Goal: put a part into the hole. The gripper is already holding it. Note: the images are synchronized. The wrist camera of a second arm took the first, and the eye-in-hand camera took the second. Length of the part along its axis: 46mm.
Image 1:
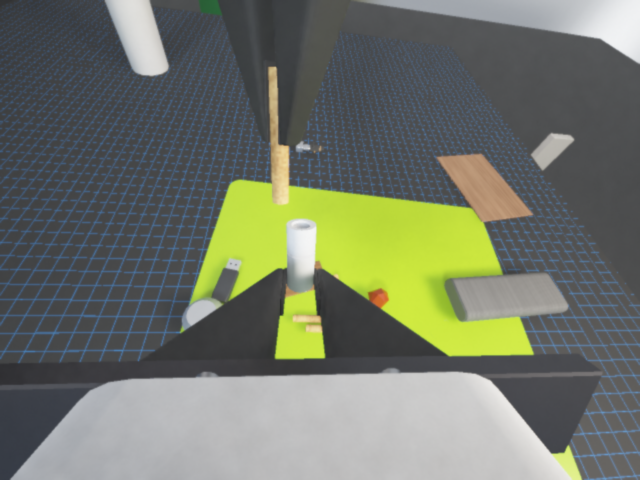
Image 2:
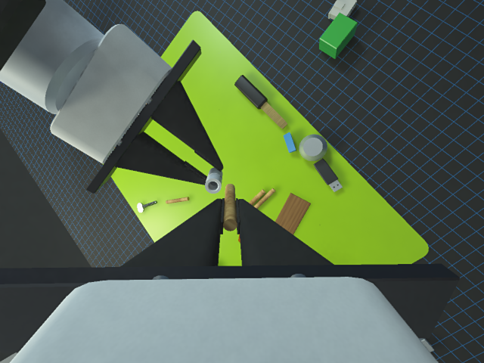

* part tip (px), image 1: (280, 201)
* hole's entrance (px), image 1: (301, 224)
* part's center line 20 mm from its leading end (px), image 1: (279, 150)
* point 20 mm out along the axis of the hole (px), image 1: (302, 173)
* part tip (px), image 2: (230, 188)
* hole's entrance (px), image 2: (213, 186)
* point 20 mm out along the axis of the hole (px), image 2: (210, 198)
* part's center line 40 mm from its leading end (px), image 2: (230, 218)
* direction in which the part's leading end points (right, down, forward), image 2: [-0.05, -0.34, 0.94]
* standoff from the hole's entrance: 6 mm
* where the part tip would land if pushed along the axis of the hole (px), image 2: (230, 184)
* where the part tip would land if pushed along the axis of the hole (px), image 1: (280, 216)

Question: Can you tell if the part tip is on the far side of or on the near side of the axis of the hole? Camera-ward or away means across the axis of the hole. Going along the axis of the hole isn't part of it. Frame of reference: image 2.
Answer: near side

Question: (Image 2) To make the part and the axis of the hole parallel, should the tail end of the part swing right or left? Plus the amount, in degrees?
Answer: 0 degrees
